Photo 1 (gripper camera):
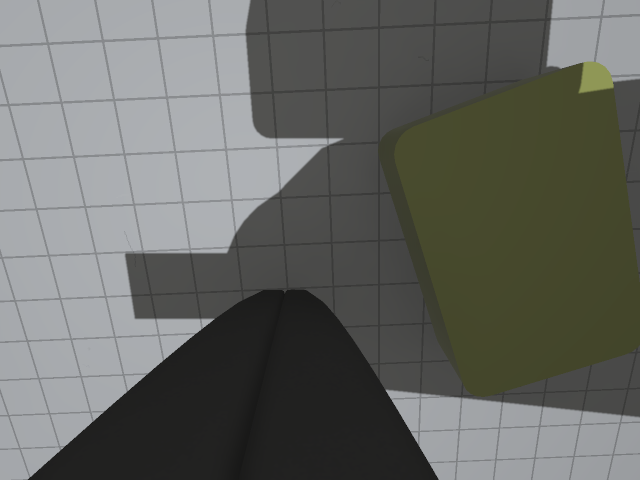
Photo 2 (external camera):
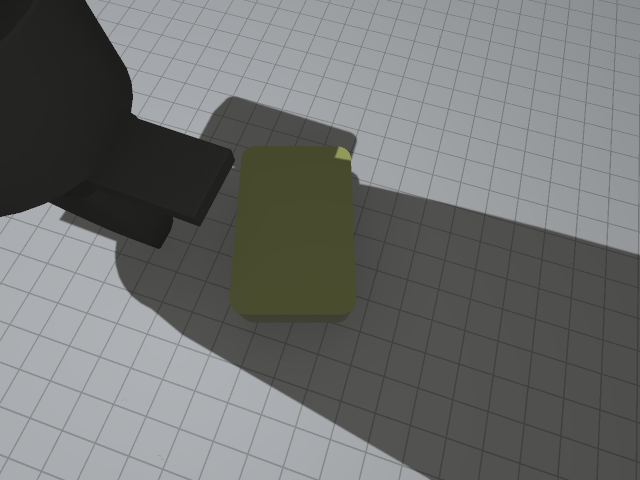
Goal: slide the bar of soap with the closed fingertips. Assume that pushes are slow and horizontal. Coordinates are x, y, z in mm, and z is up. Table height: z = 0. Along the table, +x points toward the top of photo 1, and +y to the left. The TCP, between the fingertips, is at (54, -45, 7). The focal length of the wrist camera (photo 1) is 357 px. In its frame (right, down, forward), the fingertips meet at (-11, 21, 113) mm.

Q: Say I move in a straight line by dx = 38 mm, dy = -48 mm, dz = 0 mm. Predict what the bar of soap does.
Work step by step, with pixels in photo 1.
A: The push goes from (285, 305) to (448, 184).
In photo 1, it goes mostly right.
The center of mass is at (506, 238). Projected to the push's height, it's at (497, 234).
The push's line passes above the center of mass.
Pushing right, above the center of mass, turns it clockwise.
Answer: It slides, and turns clockwise by about 30° (seen from above).

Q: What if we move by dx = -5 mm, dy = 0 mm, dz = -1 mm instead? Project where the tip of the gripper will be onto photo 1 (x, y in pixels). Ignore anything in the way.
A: (286, 317)

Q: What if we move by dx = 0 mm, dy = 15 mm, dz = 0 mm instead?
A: (237, 304)

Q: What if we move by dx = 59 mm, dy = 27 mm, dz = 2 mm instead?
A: (176, 106)

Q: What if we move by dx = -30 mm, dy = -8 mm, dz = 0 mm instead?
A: (311, 385)
